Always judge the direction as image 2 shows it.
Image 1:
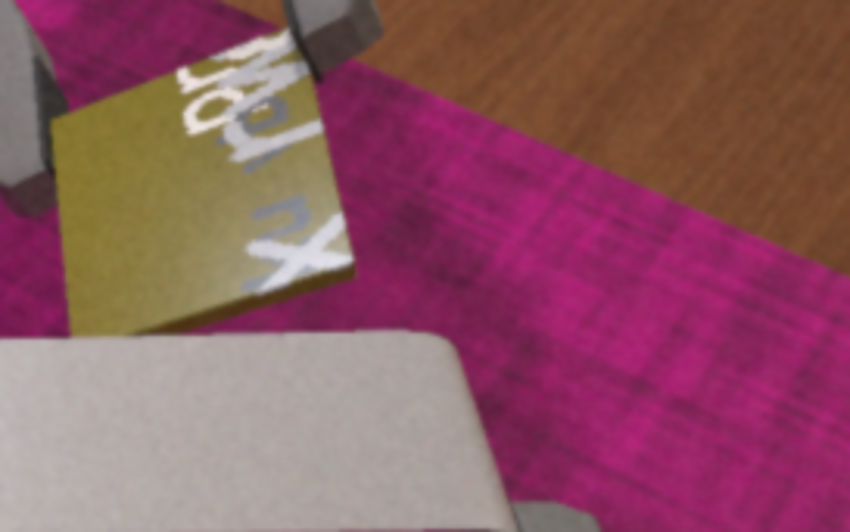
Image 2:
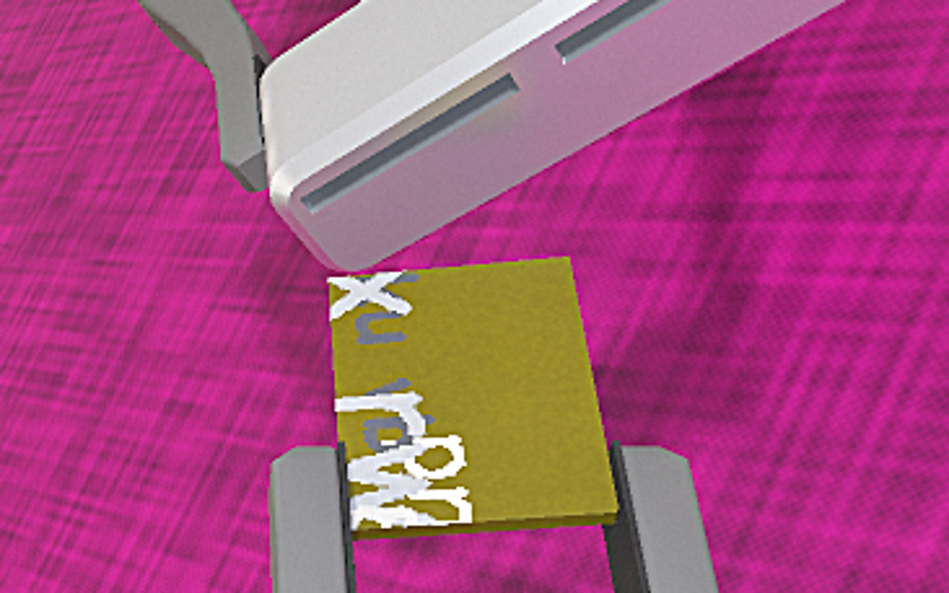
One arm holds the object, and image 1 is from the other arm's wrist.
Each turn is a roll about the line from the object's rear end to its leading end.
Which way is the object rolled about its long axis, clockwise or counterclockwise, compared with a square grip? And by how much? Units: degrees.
7.6 degrees counterclockwise
